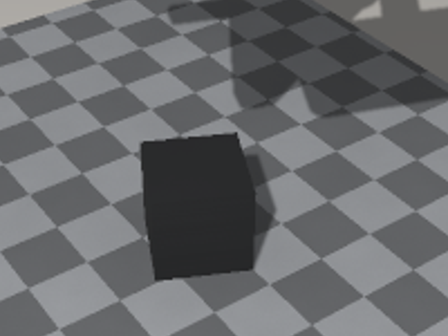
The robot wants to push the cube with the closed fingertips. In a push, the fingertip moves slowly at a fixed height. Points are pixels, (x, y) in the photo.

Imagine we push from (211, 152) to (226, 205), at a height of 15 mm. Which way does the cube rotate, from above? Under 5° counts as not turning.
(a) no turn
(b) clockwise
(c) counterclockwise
b
